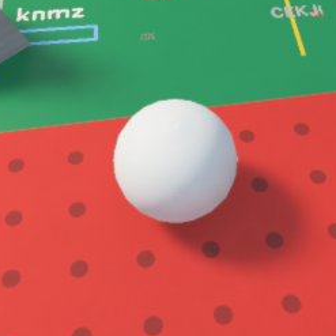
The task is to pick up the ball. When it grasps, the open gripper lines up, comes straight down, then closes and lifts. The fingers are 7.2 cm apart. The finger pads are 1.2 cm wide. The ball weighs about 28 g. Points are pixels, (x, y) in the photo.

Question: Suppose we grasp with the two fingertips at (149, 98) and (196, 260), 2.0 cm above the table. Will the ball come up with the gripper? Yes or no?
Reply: Yes
